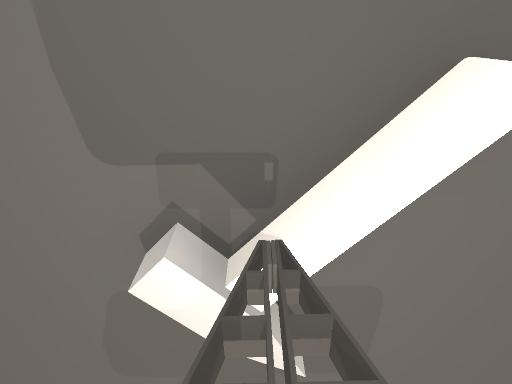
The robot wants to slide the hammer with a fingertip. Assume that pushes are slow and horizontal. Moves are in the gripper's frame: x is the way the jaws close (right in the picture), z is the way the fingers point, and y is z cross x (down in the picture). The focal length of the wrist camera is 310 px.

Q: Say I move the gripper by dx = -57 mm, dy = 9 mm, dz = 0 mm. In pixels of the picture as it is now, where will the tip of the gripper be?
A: (154, 271)

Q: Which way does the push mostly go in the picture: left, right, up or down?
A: left

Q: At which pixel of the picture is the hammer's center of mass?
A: (230, 292)

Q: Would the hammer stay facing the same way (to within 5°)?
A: No.

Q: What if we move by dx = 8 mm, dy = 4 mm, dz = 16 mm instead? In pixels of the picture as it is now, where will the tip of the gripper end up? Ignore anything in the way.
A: (283, 241)
